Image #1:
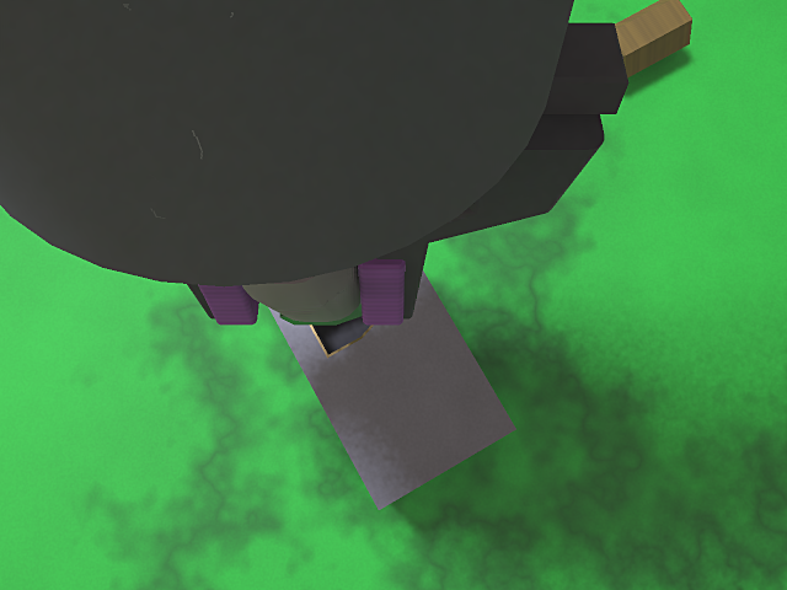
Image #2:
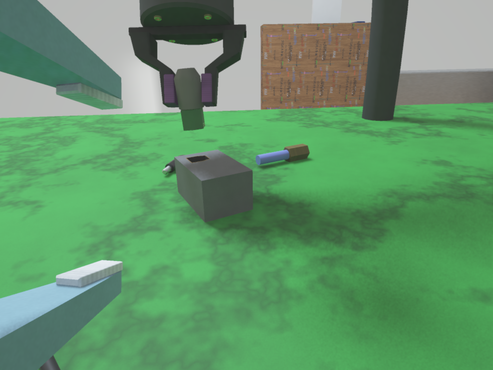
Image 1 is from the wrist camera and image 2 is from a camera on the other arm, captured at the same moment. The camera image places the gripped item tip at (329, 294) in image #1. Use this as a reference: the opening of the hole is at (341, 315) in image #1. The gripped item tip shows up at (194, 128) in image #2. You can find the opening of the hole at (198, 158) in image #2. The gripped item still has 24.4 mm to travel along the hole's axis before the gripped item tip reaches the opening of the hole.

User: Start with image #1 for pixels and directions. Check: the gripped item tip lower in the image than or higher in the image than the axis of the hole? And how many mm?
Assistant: higher, 1.3 mm
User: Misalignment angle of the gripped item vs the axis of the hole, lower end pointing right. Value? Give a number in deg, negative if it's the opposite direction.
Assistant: 4
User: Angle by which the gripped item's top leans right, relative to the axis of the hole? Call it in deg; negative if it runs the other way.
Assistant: -4
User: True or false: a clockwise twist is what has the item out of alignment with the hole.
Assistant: True
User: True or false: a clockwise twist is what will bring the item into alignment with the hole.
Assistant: False
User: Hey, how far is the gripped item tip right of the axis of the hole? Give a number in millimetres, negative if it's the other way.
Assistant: -0.9
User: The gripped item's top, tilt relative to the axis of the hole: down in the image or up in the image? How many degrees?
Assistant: down, 1 deg
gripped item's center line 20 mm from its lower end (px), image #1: (313, 278)
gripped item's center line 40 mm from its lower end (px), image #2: (186, 73)
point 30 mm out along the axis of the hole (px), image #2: (195, 121)
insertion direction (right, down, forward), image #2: [0.02, 0.92, 0.39]
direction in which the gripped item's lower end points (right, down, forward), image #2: [0.08, 0.91, 0.40]
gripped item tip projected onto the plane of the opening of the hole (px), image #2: (197, 158)
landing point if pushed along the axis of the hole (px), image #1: (338, 310)
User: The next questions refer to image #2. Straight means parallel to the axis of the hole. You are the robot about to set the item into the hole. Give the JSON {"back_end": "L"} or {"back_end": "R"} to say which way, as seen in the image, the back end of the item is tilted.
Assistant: {"back_end": "L"}
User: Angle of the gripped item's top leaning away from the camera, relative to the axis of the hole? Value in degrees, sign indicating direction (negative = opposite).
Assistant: -1
